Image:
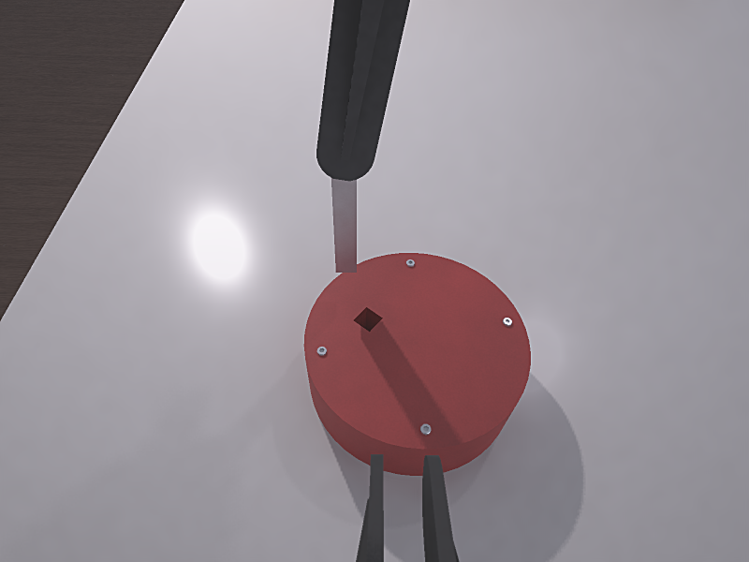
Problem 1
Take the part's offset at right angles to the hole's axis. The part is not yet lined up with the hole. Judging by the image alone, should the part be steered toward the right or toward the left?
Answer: Toward the right
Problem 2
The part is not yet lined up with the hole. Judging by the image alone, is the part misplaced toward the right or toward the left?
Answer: Toward the left
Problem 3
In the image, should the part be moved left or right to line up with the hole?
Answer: Right
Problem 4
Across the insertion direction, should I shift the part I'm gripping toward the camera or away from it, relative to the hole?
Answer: I should shift it toward the camera.
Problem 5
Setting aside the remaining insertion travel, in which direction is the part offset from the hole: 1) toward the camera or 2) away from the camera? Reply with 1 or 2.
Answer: 2
